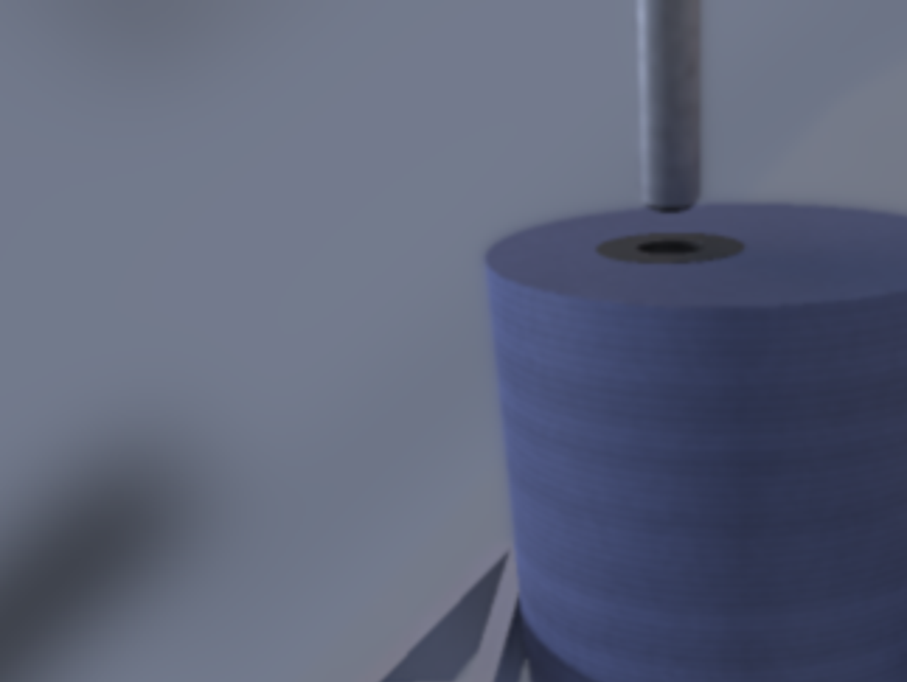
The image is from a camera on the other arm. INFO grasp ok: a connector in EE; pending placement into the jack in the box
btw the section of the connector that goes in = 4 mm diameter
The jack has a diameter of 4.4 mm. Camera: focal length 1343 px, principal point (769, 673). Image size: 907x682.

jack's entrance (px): (670, 247)
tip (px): (669, 205)
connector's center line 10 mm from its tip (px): (667, 31)
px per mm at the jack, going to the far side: 3.2
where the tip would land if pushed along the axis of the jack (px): (671, 249)
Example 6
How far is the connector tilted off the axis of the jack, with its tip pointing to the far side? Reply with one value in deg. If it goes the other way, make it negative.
8.8
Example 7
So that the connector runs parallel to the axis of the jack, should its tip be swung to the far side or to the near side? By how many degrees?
8.8 degrees to the near side
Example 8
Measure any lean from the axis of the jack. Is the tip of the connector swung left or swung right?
It's swung left.
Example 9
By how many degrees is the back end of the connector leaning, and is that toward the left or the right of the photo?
1.6°, toward the right.
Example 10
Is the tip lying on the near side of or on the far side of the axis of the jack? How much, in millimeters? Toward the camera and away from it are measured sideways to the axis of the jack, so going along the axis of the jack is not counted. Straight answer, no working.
0.5 mm to the near side
